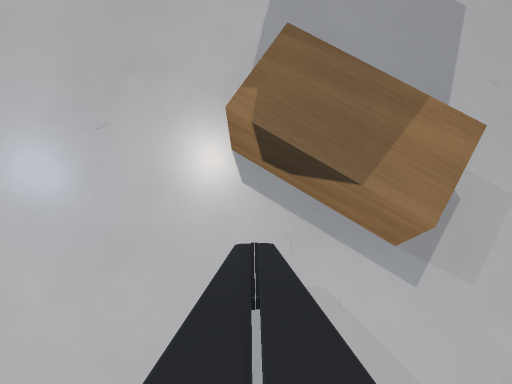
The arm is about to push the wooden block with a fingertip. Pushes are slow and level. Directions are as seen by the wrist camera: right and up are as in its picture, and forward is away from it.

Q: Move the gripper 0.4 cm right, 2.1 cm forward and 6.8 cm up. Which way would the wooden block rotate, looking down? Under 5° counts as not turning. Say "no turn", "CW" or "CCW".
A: CW

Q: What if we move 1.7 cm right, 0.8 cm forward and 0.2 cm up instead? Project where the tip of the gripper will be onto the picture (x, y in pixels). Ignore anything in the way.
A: (299, 238)

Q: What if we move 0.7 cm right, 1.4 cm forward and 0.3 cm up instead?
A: (272, 234)
